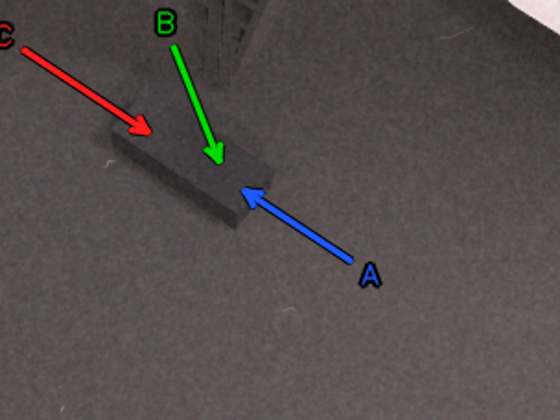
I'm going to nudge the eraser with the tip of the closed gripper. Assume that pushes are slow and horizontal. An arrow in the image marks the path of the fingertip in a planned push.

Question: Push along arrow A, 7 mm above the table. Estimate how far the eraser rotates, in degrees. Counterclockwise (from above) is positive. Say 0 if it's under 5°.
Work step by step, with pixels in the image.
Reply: The push goes from (350, 260) to (245, 191).
In the image, it goes mostly left.
The center of mass is at (191, 158).
The push's line passes through the center of mass.
Pushing left, through the center of mass, slides it with almost no turn.
Answer: 0
